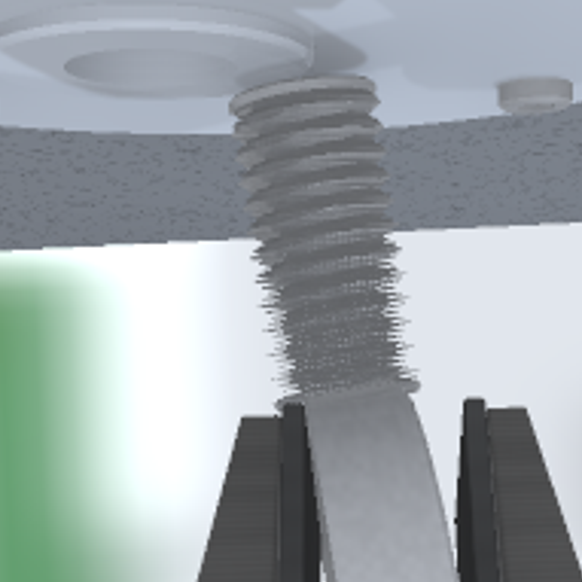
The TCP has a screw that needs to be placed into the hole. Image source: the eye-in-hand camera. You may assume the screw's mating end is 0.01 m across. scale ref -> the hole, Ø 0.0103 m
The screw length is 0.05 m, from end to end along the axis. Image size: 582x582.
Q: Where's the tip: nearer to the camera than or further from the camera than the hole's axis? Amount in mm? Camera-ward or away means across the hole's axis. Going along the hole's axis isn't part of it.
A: further, 4 mm

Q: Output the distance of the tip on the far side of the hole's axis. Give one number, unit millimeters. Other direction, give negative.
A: +4

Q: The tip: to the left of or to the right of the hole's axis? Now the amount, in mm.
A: right, 9 mm

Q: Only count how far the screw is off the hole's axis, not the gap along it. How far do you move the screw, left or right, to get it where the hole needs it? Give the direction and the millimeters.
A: 9 mm left

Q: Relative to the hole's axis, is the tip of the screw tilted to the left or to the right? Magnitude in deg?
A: left, 6 deg

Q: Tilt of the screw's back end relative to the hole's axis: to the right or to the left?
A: right

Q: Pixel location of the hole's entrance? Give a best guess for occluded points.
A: (151, 68)

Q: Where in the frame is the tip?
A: (302, 92)

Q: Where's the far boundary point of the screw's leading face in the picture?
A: (298, 107)

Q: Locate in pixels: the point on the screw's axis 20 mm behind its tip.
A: (348, 399)

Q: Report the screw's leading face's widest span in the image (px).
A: 149 px

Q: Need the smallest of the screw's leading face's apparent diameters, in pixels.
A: 31 px

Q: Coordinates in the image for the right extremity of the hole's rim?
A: (237, 68)

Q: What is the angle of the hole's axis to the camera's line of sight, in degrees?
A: 77 deg

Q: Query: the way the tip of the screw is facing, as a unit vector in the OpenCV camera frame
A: [-0.15, -0.99, -0.04]

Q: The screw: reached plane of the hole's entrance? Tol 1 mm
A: yes

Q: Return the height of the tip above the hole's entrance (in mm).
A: 1 mm

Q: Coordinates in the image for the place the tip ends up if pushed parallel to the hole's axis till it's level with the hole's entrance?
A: (301, 82)

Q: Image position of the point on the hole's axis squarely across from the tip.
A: (151, 79)

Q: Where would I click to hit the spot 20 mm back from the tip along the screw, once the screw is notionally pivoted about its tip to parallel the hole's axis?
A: (314, 403)
